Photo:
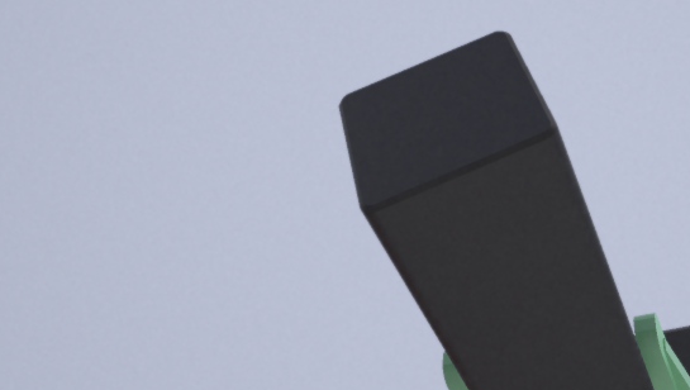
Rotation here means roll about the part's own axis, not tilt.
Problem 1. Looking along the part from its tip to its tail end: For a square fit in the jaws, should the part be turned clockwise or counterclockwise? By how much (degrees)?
Clockwise, 16.8°
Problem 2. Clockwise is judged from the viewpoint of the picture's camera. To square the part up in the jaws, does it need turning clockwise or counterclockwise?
Clockwise
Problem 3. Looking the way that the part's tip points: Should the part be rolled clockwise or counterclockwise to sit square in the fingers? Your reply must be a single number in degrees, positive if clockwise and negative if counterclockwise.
-16.8
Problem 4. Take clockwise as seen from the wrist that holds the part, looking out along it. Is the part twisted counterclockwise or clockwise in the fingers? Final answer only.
Clockwise
